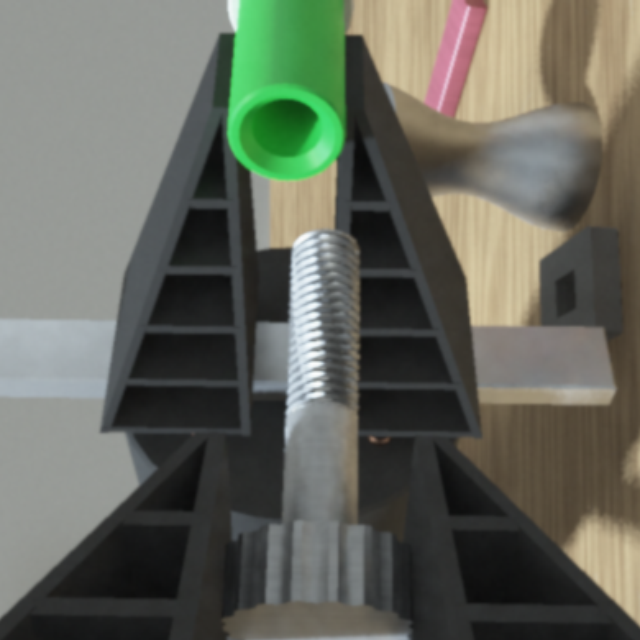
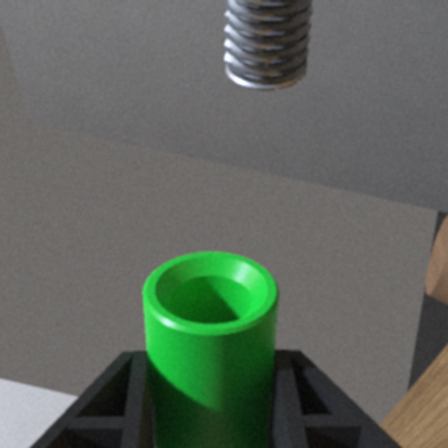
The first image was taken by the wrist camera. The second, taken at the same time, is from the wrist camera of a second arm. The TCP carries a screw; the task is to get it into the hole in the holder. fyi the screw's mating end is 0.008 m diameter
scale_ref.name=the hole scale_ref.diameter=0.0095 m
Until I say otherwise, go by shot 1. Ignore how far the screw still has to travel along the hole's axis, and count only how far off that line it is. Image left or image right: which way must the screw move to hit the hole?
Image left

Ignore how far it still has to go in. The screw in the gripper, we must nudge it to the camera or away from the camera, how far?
Away from the camera, 3.1 mm.

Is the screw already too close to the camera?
Yes

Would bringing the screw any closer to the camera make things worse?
Yes

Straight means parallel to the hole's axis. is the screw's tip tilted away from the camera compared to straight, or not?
no

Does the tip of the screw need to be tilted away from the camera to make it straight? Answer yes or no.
yes
